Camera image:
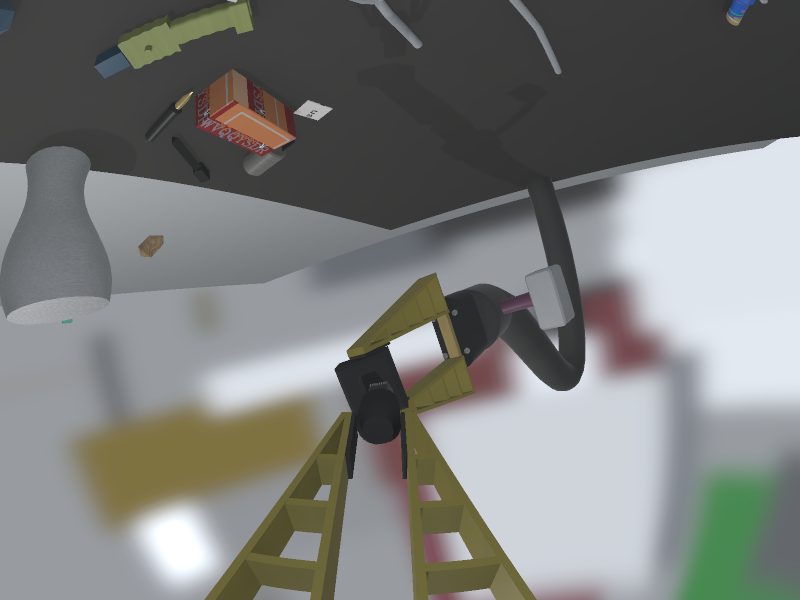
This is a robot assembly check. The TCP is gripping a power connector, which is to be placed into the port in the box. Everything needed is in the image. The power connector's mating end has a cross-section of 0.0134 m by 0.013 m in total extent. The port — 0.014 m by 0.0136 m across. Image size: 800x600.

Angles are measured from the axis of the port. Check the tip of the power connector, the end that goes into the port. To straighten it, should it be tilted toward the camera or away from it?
Away from it

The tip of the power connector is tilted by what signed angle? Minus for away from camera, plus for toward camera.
+1.8°

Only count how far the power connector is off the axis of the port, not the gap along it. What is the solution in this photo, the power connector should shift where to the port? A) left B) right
A

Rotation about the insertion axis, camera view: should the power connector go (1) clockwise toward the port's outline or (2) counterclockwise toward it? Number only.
2
